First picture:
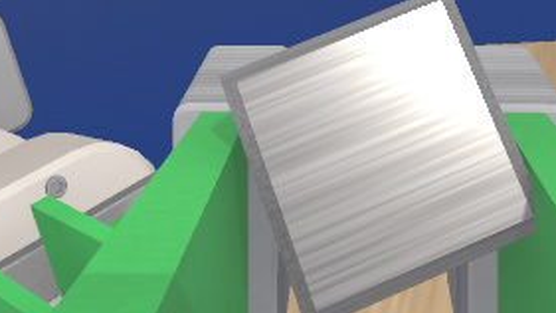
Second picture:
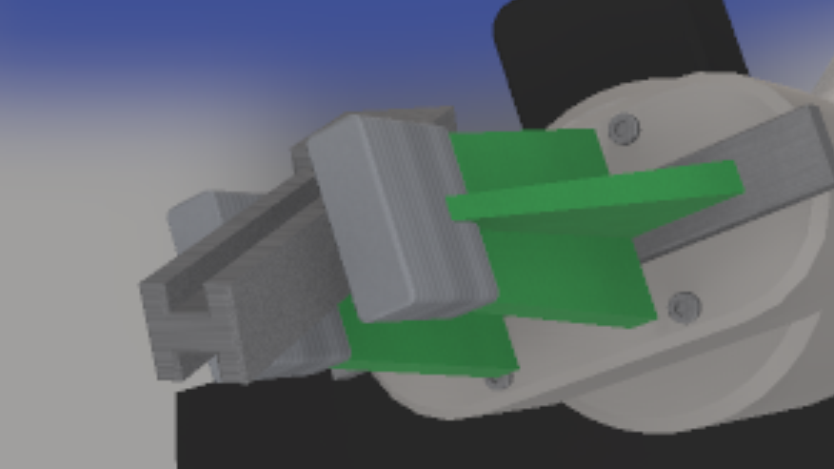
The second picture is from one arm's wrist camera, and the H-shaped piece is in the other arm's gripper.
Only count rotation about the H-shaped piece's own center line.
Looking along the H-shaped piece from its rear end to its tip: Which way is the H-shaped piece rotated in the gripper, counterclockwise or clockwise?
Counterclockwise
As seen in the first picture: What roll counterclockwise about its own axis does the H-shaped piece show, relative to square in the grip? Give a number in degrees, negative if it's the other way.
22
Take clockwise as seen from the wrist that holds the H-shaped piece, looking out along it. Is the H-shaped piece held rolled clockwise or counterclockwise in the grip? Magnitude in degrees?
22 degrees counterclockwise
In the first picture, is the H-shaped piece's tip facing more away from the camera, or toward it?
Away
